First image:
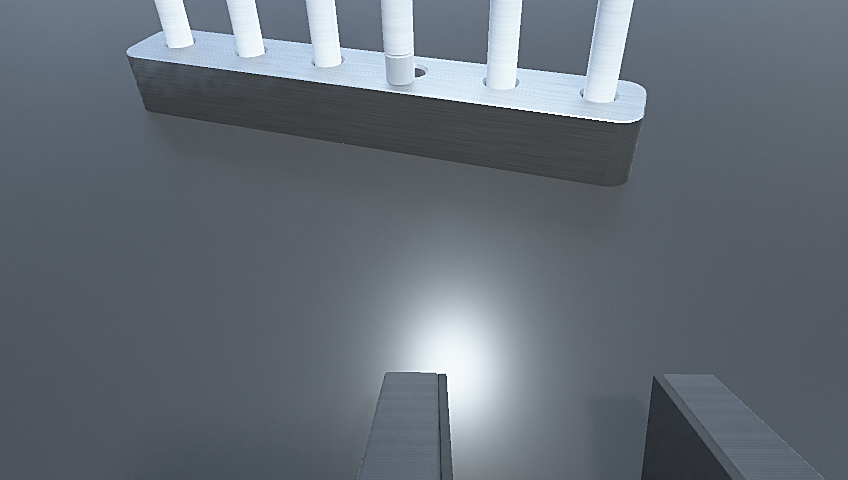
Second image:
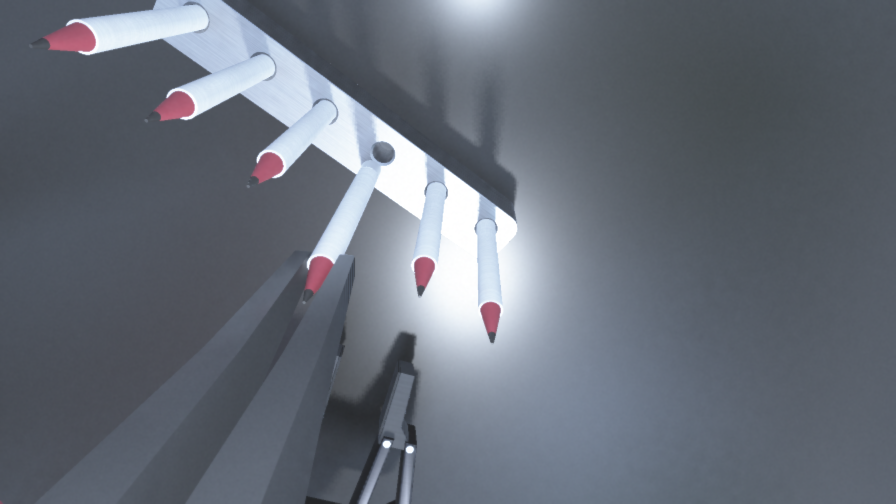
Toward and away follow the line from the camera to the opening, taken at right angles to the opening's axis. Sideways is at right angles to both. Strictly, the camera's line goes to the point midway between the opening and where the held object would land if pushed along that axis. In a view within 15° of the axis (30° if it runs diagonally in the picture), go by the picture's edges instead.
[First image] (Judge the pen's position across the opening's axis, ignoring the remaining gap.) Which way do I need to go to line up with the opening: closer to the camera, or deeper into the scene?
Deeper into the scene.
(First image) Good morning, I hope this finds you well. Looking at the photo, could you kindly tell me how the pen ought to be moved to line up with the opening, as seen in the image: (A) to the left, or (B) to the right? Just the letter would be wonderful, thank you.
B
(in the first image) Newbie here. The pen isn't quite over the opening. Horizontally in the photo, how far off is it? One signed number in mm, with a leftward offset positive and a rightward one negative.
+3.7 mm
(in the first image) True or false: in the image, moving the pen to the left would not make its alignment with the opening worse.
False
